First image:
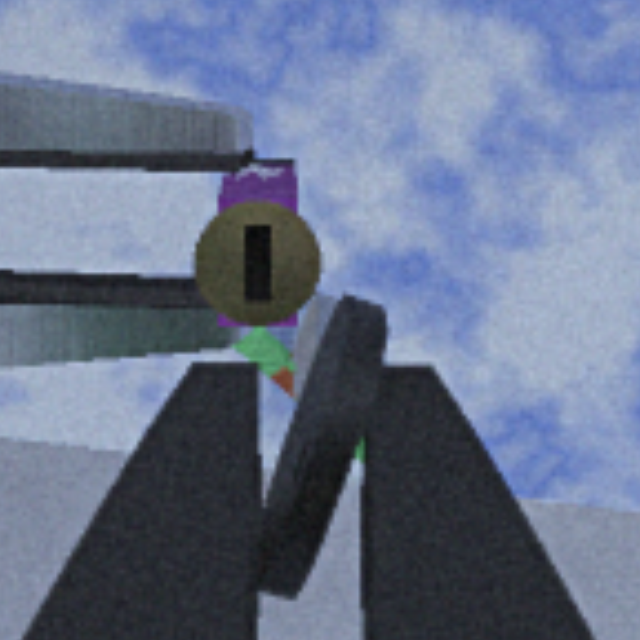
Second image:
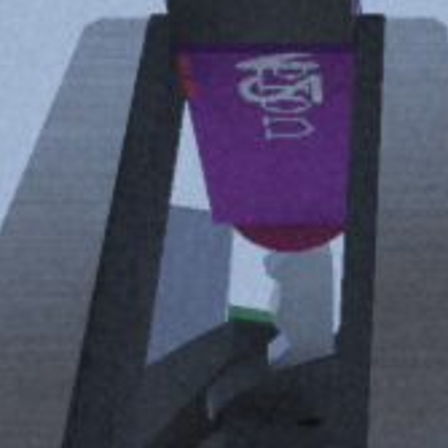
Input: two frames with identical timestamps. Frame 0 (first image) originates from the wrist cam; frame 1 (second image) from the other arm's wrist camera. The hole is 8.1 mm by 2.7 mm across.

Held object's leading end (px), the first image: (313, 323)
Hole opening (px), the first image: (257, 263)
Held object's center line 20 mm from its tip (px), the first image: (315, 379)
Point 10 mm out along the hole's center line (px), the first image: (256, 280)
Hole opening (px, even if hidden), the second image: (293, 183)
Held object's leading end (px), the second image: (295, 244)
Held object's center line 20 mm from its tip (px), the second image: (299, 326)
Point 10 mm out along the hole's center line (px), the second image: (300, 233)
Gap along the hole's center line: 23.8 mm
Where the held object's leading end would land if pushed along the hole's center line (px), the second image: (278, 129)
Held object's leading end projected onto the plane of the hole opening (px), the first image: (310, 279)
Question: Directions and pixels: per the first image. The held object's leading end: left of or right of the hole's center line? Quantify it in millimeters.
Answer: 5.5 mm right
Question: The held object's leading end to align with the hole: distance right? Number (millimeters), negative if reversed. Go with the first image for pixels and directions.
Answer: -5.5
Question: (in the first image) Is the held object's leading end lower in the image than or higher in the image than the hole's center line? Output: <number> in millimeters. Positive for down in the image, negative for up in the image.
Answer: 1.7
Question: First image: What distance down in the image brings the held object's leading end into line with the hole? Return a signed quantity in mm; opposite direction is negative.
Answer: -1.7
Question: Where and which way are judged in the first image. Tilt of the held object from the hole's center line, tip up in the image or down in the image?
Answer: Up
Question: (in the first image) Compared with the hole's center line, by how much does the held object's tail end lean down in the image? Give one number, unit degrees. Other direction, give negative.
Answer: 2.4
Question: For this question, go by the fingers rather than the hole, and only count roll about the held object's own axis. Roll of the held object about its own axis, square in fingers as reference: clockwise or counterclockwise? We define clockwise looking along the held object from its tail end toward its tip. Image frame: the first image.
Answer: Clockwise
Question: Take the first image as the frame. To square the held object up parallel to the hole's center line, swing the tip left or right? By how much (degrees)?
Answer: 0.2 degrees left
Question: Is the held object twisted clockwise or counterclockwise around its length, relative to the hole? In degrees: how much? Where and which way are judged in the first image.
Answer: 18.6 degrees clockwise
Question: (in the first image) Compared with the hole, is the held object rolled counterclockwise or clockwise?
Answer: Clockwise
